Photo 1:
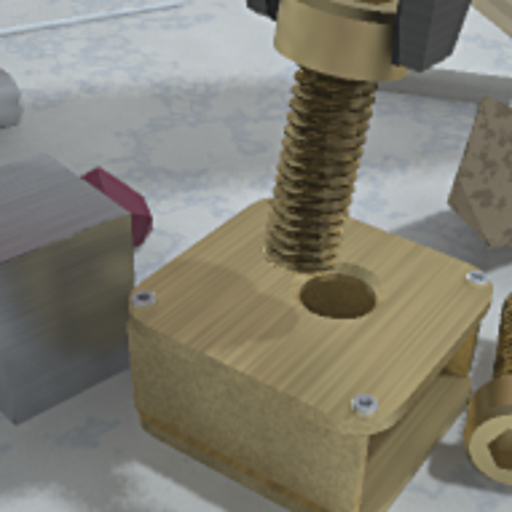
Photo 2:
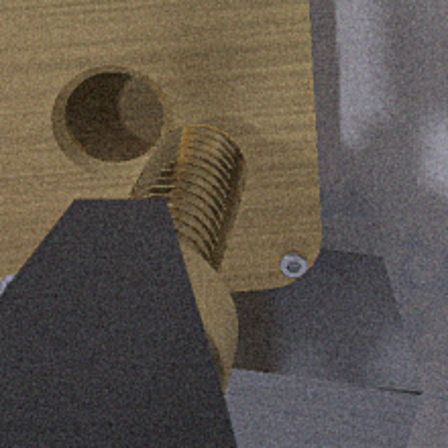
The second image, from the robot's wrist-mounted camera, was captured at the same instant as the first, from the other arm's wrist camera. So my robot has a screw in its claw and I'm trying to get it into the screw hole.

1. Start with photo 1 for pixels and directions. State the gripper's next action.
Swing the screw's tail end 7 deg left and 7 deg towards the camera, pivoting on its tip. Shift the screw 9 mm right and 13 mm away from the camera. Then push it straight in.
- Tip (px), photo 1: [299, 258]
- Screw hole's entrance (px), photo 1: [338, 289]
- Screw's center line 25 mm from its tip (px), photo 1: [323, 143]
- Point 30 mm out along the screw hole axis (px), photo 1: [349, 171]
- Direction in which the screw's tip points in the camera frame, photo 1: [-0.20, 0.83, 0.52]
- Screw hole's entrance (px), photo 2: [113, 122]
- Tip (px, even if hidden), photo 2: [199, 167]
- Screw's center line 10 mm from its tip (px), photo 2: [187, 196]
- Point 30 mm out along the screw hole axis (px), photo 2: [93, 211]
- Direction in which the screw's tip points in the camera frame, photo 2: [0.17, -0.30, 0.94]
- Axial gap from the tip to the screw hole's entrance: 16 mm
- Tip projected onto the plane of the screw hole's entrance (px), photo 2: [200, 123]
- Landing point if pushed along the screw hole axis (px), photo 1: [295, 320]
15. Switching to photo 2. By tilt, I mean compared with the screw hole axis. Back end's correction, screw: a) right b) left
a
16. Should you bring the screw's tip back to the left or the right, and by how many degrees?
The left, 10°
